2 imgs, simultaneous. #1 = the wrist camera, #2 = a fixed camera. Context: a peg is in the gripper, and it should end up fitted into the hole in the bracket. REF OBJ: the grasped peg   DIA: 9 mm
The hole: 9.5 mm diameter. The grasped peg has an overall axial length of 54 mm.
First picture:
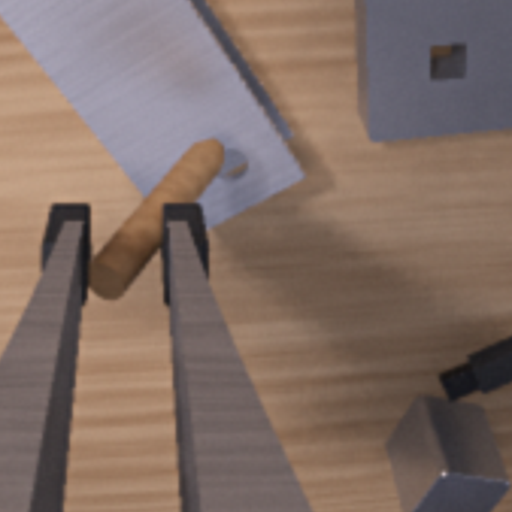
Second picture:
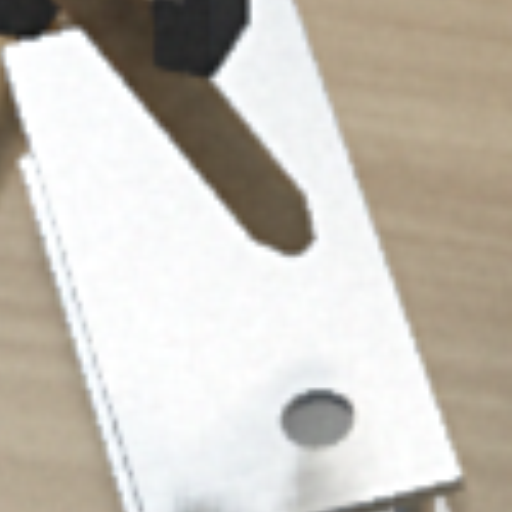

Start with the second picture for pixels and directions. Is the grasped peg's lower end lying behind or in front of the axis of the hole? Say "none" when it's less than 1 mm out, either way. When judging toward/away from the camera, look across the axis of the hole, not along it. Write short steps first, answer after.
The second picture: tip at (299, 244), hole at (317, 418)
The first picture: tip at (214, 147), hole at (230, 164)
Let g be the gap along the axis, d the offset away from the second picture's camera, and s the offset to the right in the second picture
s ≈ 0.7 mm
In the second picture it looks 21.6 mm out along the axis: 0.62 g + 0.78 d = 21.6
In the first picture it looks -4.6 mm out along the axis: 0.52 g - 0.83 d - 0.21 s = -4.6
Solving: g = 15.7 mm, d = 15.2 mm
Final answer: Behind
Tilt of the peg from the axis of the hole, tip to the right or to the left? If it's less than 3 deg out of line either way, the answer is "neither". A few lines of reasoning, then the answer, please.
Tip at (299, 244)
30 mm back along its center line: (171, 85)
If it were straight, that would be at (278, 83)
The difference has a component of 106.2 px to the left
At about 8.38 px/mm, that's 106.2 / 8.38 = 12.7 mm
Its rear end leans asin(12.7 / 30) = 25° that way, so its tip points to the right
Final answer: Right
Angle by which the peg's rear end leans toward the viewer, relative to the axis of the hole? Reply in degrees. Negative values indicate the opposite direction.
-10
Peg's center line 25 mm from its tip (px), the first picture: (169, 202)
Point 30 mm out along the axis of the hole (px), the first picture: (241, 232)
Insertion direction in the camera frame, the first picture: [0.00, -0.58, 0.81]
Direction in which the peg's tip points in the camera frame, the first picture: [0.45, -0.55, 0.70]
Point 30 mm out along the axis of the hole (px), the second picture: (296, 264)
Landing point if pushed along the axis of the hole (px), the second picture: (310, 323)
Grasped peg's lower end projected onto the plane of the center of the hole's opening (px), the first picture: (210, 116)
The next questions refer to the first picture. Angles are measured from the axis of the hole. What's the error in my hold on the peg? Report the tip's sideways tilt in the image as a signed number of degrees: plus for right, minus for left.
27°
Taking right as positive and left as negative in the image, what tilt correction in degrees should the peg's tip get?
-27°
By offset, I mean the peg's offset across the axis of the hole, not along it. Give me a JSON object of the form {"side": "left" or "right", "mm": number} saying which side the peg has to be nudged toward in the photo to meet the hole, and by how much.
{"side": "right", "mm": 3.2}
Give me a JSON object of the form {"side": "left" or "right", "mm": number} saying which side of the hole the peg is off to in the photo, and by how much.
{"side": "left", "mm": 3.2}
